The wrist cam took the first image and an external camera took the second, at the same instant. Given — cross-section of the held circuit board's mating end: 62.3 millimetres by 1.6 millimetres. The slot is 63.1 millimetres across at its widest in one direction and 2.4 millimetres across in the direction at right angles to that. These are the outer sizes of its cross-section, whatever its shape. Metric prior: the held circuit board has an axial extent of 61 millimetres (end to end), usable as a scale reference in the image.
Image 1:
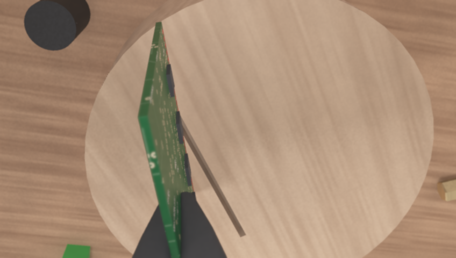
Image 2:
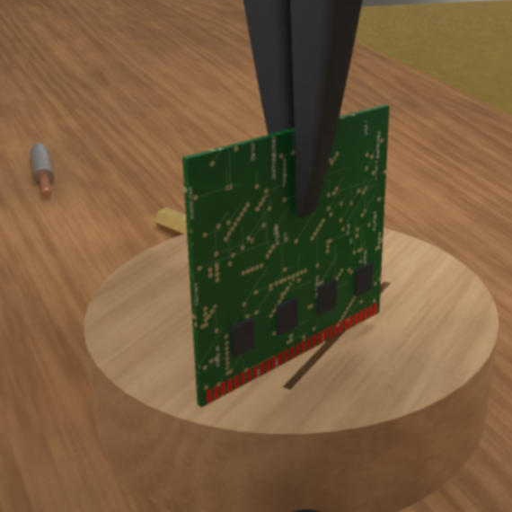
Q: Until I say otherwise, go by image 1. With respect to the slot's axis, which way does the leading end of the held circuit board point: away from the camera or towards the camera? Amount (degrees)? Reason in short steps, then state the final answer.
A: Leading end at [178, 121]
50 mm back along its center line: [177, 226]
If it were straight, that would be at [171, 223]
The difference has a component of 2.4 px away from the camera
At about 3.84 px/mm, that's 2.4 / 3.84 = 0.6 mm
Its rear end leans asin(0.6 / 50) = 1° that way, so its leading end points towards the camera
Answer: towards, 1°

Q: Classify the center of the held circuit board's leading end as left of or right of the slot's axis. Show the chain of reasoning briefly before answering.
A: Leading end at [178, 121], slot at [207, 172]
Gap along the axis ≈ 5.6 mm
Pushed straight in, it lands at [178, 113]
Its miss has a component of 28.8 px left
Scale that way ≈ 3.01 px/mm
Offset = 28.8 / 3.01 = 9.6 mm
Answer: left

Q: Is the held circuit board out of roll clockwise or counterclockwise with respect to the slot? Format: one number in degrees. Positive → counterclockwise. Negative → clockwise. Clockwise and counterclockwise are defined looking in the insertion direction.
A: -17

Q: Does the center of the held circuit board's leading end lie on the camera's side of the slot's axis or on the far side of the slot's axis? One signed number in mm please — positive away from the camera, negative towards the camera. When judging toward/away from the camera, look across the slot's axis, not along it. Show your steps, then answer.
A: Image 1: leading end at [178, 121], slot at [207, 172]
Image 2: leading end at [297, 354], slot at [342, 329]
Let g be the gap along the axis, d the offset away from image 1's camera, and s the offset to the right in image 1
s ≈ -9.6 mm
In image 1 it looks -16.3 mm out along the axis: 0.53 g + 0.85 d + 0.05 s = -16.3
In image 2 it looks -6.8 mm out along the axis: 0.84 g + 0.34 d + 0.42 s = -6.8
Solving: g = 5.7 mm, d = -22.1 mm
Answer: -22.1

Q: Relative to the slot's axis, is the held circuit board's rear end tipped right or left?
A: right

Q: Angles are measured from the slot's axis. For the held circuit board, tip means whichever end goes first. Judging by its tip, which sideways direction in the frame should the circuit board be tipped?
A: Right
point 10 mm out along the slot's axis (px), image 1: [208, 188]
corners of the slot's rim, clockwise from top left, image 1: [162, 97], [169, 94], [245, 234], [240, 236]
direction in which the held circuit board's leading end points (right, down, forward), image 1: [-0.11, -0.45, 0.89]
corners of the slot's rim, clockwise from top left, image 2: [383, 281], [390, 283], [290, 389], [282, 386]
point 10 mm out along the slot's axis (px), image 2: [343, 299]
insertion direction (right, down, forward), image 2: [-0.08, 0.89, 0.45]
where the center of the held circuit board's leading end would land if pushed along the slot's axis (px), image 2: [297, 372]

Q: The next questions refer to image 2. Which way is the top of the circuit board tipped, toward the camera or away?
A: away

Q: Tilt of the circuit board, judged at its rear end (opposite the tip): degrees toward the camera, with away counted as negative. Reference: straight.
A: -2°
